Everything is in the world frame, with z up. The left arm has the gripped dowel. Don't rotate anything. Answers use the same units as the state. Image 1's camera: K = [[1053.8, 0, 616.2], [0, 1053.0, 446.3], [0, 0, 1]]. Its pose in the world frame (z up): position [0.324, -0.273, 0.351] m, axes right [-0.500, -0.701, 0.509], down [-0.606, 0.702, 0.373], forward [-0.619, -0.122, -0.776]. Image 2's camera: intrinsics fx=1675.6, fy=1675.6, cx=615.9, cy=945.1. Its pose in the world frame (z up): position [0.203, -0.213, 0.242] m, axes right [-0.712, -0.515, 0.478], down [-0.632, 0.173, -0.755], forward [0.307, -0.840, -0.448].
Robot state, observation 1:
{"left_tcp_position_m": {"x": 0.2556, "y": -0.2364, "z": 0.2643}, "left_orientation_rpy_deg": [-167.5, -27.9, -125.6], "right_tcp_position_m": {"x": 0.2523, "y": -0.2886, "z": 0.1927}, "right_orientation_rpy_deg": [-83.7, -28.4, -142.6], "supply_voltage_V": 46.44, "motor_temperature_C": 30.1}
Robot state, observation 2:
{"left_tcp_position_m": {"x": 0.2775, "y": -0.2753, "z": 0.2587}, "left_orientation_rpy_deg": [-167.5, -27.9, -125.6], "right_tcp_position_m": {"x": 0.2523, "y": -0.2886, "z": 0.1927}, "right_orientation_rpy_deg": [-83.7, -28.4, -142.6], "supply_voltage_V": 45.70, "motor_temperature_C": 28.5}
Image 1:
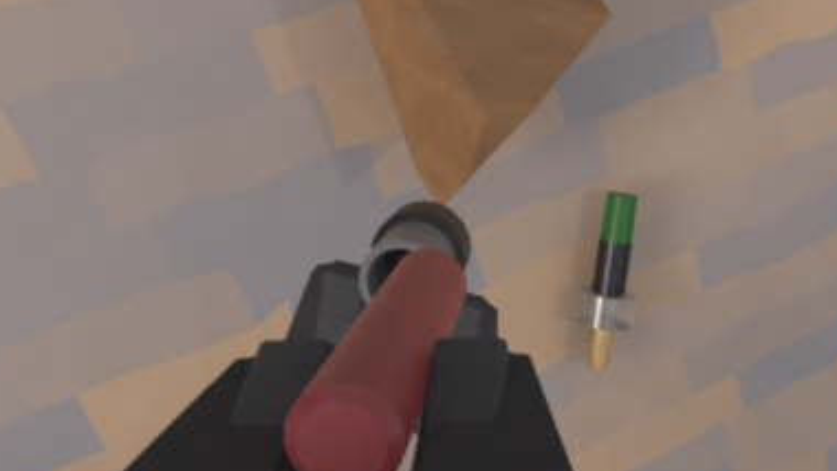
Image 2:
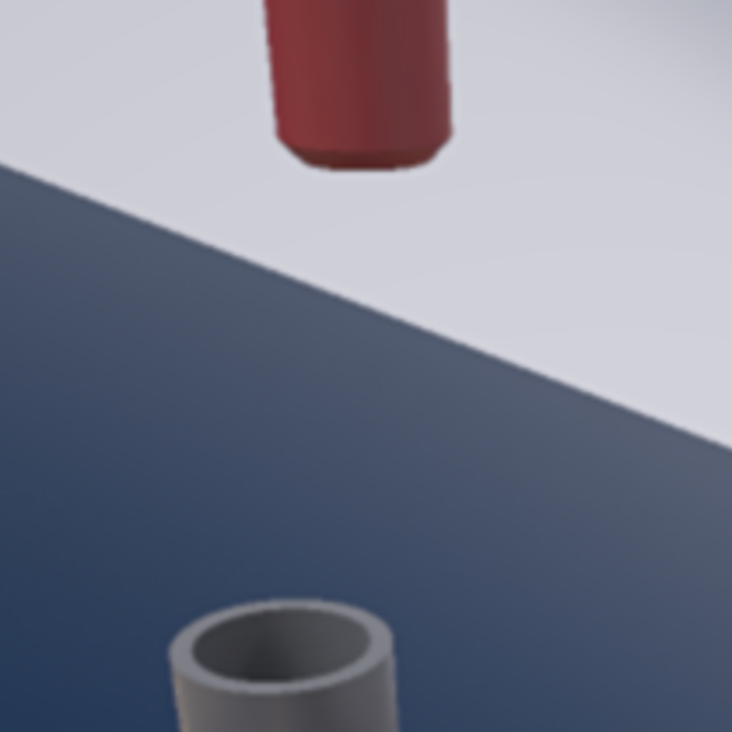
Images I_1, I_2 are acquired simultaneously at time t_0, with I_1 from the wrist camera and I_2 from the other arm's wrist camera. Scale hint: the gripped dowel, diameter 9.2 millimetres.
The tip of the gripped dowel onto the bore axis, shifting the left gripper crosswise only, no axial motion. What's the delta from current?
{"x": -0.0002, "y": 0.0087, "z": -0.0032}
